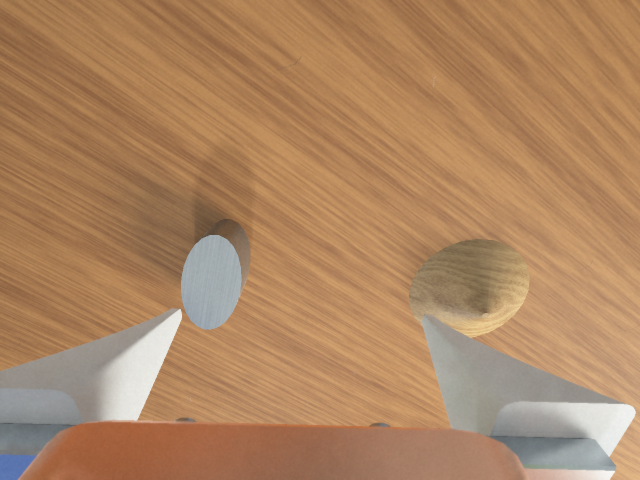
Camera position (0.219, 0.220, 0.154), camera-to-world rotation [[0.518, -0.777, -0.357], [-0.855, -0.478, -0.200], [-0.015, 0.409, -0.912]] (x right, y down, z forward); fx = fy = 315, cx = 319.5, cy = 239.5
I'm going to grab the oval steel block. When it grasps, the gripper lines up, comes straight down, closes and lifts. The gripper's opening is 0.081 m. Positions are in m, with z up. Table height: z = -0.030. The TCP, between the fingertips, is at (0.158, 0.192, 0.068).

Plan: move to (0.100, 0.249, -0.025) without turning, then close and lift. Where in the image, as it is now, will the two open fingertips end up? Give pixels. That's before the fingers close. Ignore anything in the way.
(125, 247) and (252, 249)

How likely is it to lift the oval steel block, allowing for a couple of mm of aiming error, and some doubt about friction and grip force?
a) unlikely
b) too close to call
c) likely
c

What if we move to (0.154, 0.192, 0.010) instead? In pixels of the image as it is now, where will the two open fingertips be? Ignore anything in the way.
(226, 247) and (385, 250)

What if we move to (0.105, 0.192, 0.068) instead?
(133, 406) and (337, 411)
